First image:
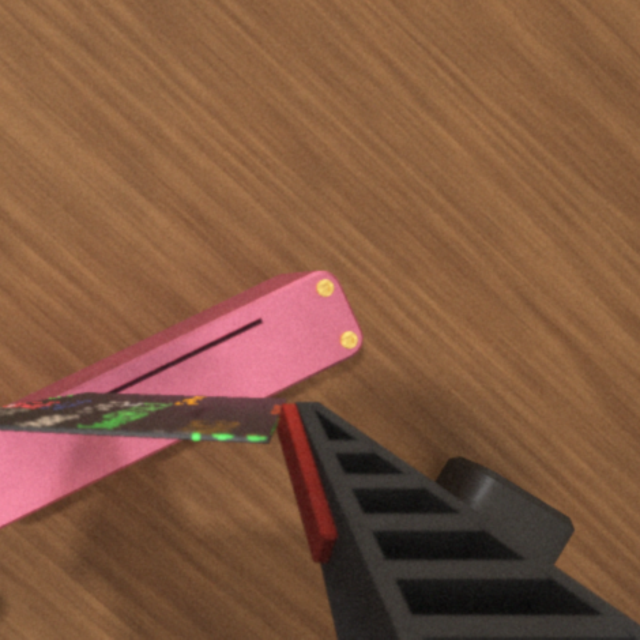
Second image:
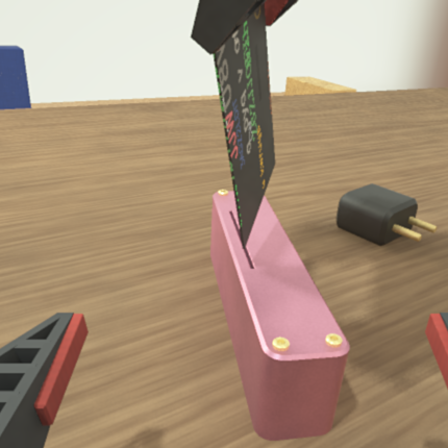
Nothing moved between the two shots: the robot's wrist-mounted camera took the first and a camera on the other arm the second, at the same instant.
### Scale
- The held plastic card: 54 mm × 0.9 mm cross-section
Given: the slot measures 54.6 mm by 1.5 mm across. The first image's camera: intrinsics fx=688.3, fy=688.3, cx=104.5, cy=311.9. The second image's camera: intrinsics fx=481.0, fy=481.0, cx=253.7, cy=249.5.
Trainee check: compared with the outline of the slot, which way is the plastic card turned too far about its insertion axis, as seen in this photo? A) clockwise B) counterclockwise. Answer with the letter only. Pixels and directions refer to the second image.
A
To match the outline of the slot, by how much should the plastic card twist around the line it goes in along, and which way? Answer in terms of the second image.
Anticlockwise, 25.7°.
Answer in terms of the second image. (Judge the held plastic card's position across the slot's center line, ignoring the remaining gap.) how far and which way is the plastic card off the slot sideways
7.2 mm right
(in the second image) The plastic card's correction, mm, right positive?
-7.2 mm
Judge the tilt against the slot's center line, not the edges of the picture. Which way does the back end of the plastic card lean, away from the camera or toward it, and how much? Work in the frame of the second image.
Toward the camera, 18.2 degrees.
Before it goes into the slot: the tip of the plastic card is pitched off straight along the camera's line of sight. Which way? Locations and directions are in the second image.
Away from the lens
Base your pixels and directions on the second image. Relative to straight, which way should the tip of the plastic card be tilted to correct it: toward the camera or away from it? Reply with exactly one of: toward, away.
toward
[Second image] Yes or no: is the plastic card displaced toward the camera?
Yes
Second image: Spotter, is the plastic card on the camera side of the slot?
Yes
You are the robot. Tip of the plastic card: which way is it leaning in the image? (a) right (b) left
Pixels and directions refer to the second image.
a
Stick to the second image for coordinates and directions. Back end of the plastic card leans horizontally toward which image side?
Left
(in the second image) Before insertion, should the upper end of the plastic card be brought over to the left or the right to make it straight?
right
